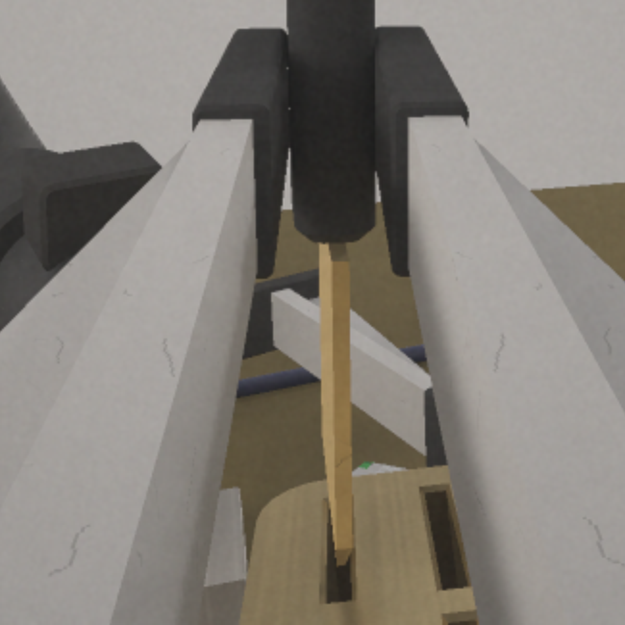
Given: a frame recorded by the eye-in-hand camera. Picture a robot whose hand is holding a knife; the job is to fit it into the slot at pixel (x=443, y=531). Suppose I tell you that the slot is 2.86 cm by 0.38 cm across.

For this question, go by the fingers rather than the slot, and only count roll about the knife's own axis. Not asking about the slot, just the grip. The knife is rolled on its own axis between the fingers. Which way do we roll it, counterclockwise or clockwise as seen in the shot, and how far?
Clockwise, 4°
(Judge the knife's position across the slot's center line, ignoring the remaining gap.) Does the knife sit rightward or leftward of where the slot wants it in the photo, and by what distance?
Leftward, 16.6 mm
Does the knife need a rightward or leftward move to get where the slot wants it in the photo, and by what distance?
Rightward, 16.6 mm
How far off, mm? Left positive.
16.6 mm
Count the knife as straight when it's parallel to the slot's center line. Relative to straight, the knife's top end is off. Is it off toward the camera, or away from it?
toward
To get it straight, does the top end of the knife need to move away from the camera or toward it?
Away
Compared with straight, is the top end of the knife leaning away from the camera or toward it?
Toward
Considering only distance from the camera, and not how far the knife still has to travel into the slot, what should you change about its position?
Move it closer to the camera
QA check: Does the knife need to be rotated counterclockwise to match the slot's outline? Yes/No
No
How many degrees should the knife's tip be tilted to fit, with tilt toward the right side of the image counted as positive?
6°
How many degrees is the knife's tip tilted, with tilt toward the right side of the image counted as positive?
-6°
